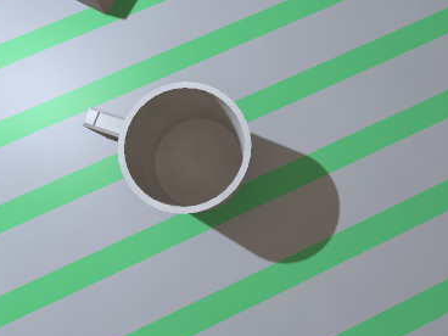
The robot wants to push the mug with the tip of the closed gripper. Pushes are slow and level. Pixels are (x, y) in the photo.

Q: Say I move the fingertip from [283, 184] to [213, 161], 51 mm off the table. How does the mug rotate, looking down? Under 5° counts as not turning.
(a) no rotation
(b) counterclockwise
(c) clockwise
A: a
